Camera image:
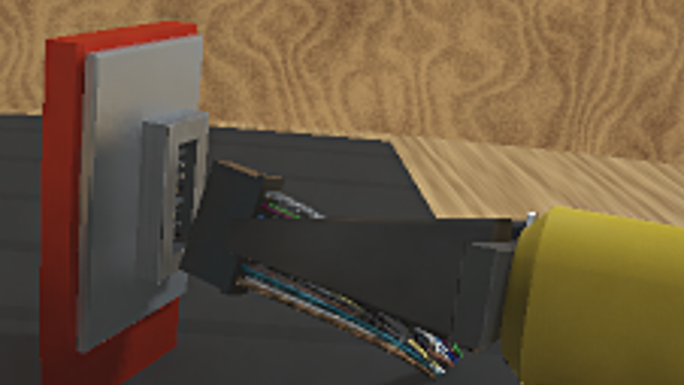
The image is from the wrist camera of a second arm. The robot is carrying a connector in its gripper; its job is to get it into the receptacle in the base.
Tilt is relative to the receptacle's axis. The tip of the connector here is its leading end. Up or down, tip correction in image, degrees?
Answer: Down 8.8°
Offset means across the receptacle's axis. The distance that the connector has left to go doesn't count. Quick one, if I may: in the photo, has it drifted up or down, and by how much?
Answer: Down, 3 mm
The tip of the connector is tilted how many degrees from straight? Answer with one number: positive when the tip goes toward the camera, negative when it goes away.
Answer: -7.1°
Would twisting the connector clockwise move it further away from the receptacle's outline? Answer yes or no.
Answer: Yes
